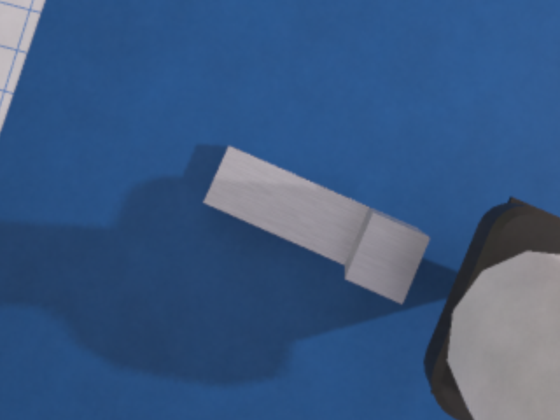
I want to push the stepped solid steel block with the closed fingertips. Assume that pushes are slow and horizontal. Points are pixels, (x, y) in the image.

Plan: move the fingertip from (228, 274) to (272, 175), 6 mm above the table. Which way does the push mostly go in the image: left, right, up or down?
up

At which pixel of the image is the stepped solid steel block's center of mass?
(350, 235)

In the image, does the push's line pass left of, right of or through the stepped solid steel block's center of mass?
Left of it

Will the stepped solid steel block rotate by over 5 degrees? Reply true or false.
true
